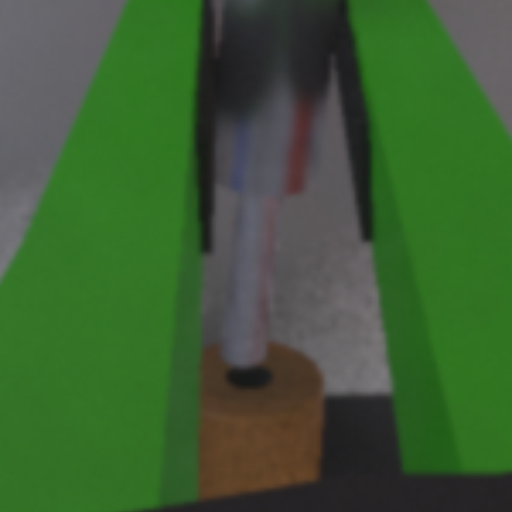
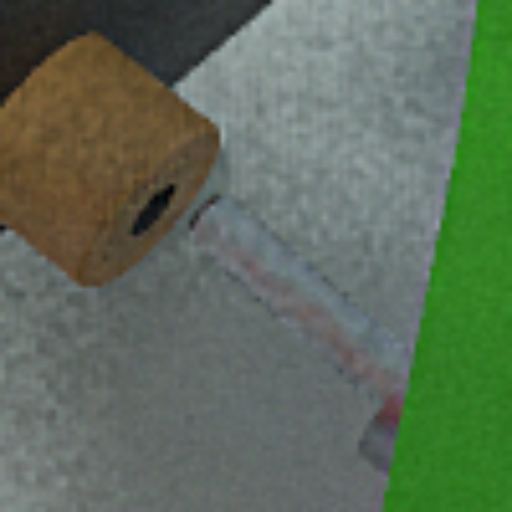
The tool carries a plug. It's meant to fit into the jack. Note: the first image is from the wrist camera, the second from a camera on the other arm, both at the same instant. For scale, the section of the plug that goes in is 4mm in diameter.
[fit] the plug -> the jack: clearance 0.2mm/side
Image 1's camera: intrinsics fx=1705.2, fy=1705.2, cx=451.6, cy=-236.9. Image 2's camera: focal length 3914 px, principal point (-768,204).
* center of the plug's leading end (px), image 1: (242,359)
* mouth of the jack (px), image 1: (249,376)
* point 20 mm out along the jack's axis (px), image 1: (259,171)
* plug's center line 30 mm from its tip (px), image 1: (277,41)
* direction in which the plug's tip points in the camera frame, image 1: [-0.12, 0.98, 0.18]
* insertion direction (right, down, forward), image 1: [-0.07, 0.98, 0.19]
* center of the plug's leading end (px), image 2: (204,212)
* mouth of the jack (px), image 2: (152,209)
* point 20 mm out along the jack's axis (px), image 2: (394,402)
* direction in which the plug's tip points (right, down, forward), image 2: [-0.62, -0.64, 0.45]
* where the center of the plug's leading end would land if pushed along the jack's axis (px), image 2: (166,182)
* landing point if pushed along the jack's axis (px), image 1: (240,392)

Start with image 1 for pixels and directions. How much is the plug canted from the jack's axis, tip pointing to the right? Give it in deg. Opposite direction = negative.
-3

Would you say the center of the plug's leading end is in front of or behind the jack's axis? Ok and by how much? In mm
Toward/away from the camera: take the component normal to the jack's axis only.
in front, 2.5 mm
